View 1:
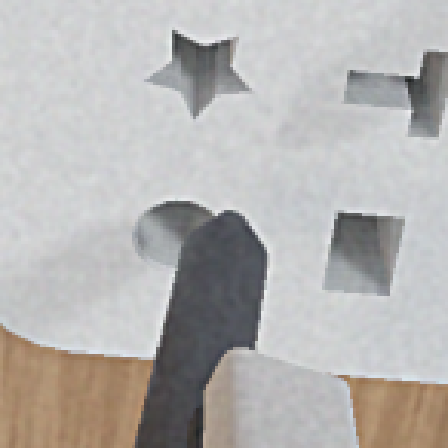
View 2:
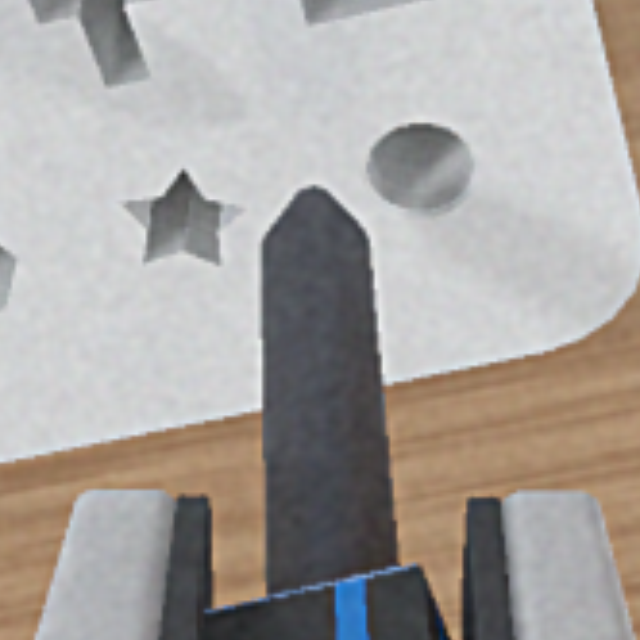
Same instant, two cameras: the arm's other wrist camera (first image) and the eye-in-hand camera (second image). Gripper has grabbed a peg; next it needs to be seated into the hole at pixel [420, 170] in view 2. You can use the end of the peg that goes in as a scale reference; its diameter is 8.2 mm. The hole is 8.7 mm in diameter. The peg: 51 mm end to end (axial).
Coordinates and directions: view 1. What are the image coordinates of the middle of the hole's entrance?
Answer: (179,237)
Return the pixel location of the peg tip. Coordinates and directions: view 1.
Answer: (231,223)
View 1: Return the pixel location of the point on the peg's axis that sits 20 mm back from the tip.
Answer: (201,377)
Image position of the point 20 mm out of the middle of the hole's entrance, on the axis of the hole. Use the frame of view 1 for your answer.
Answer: (171,379)
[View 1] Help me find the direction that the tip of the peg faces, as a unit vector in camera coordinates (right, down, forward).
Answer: [0.11, -0.44, 0.89]
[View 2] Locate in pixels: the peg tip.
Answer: (312,201)
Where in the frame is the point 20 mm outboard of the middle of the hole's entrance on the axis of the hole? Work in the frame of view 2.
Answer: (429,348)
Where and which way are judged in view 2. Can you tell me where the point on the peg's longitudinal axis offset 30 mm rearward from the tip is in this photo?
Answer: (331,553)
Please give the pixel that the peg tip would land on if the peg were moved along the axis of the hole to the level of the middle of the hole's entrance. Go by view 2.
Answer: (314,147)
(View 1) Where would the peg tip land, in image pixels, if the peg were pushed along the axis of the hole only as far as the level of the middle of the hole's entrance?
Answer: (231,181)
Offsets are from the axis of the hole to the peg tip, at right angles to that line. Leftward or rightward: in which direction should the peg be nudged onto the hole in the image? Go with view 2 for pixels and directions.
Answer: Rightward
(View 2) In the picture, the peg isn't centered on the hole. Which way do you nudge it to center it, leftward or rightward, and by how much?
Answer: Rightward, 8.5 mm
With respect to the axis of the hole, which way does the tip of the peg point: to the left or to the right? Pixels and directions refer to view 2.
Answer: left
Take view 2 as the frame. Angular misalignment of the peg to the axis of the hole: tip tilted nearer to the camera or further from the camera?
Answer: nearer
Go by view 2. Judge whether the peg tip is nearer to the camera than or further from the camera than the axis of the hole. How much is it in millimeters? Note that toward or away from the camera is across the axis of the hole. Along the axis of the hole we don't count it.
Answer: nearer, 2.4 mm
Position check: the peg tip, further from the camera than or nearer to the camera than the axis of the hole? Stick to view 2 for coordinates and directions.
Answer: nearer
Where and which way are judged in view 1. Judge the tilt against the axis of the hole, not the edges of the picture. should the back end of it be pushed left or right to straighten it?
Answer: right
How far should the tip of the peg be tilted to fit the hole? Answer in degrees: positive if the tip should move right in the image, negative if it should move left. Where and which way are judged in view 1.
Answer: -7°
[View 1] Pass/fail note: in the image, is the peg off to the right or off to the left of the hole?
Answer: Off to the right
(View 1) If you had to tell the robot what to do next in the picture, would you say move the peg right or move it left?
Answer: I'd say move it left.
